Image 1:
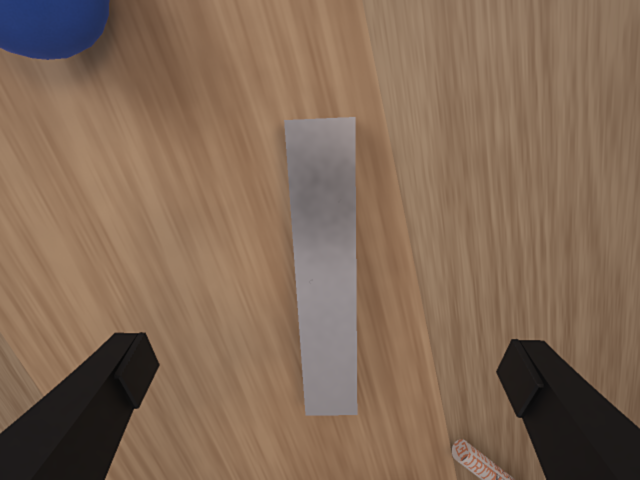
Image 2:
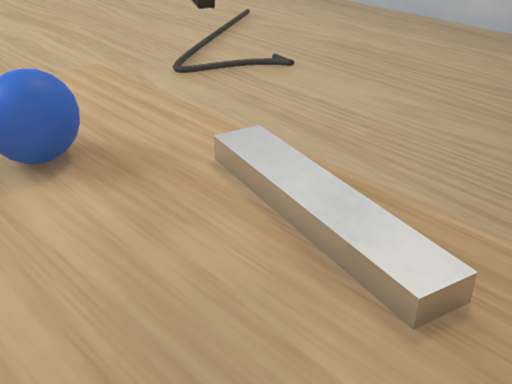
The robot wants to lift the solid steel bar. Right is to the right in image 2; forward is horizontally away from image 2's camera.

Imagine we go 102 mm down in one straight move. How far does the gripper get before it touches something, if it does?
All the way
